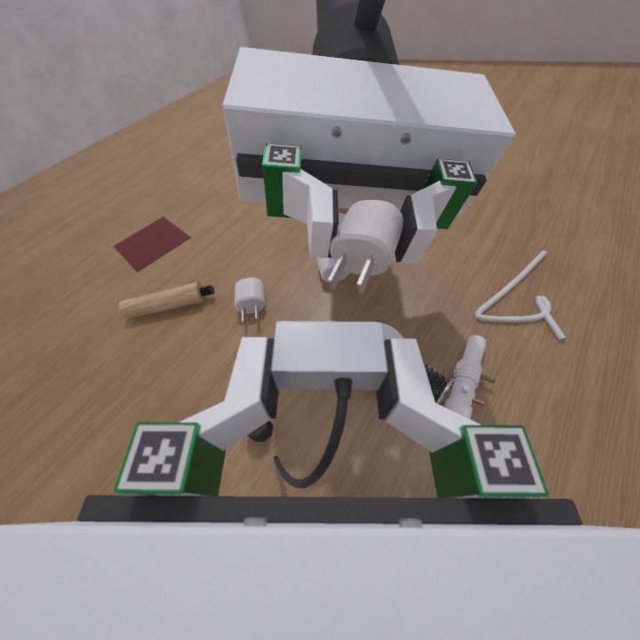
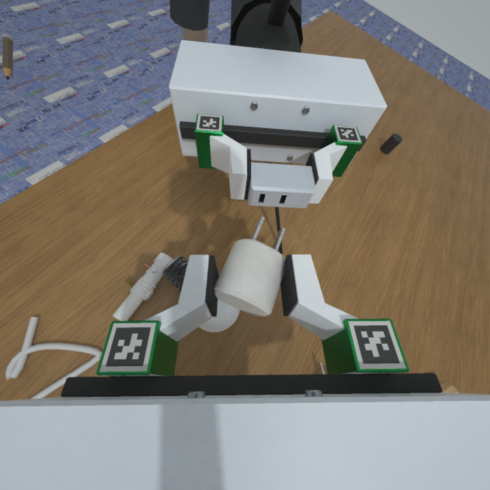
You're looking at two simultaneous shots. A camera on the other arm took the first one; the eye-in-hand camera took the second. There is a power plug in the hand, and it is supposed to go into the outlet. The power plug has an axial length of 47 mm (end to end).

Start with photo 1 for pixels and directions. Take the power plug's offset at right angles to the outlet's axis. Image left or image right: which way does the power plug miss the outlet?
Image right
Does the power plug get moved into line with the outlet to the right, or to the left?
left
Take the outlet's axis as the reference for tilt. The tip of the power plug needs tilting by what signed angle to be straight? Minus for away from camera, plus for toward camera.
-2°
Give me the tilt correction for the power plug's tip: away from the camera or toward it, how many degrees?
Away from the camera, 2°
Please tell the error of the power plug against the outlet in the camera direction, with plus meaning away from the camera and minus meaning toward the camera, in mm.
-2.2 mm
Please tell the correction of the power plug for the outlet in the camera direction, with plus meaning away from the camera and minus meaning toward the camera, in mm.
+2.2 mm
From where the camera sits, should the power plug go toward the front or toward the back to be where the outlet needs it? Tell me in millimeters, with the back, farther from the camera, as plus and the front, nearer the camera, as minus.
+2.2 mm
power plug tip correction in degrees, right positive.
21
